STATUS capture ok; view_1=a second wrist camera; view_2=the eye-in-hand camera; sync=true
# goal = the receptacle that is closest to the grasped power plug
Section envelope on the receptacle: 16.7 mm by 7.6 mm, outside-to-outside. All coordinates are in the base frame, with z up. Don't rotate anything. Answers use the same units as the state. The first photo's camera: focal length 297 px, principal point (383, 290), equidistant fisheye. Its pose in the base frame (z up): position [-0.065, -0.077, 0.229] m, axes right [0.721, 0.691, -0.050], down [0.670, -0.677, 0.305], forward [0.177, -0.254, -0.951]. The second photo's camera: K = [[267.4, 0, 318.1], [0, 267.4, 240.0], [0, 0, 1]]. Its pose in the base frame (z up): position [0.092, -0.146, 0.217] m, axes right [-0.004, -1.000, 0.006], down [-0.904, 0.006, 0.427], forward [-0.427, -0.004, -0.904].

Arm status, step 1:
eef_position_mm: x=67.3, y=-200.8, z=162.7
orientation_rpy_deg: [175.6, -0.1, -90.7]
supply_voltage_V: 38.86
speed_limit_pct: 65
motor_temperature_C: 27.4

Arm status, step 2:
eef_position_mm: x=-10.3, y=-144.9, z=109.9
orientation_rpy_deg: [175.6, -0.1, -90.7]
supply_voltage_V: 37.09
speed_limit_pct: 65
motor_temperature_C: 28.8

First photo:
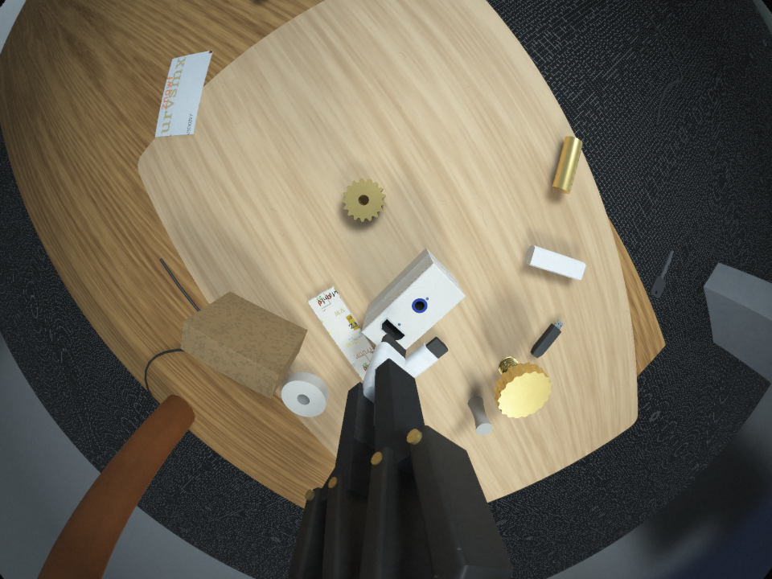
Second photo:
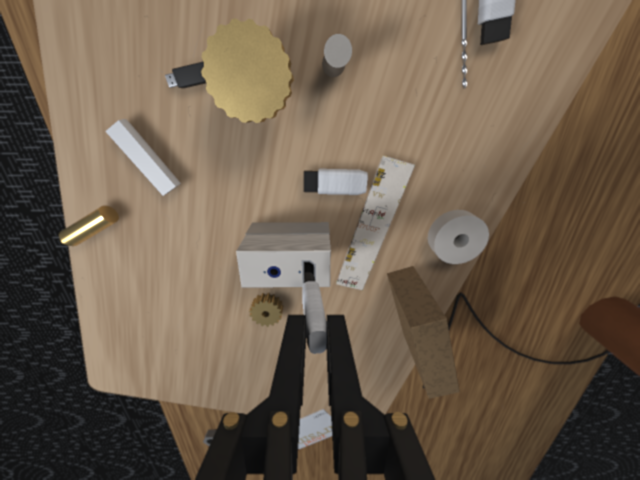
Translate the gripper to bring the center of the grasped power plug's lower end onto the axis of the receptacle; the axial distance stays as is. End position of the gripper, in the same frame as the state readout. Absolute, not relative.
x=-12.1, y=-144.4, z=109.9

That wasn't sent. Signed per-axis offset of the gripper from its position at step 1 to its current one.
x=-77.6, y=55.9, z=-52.8
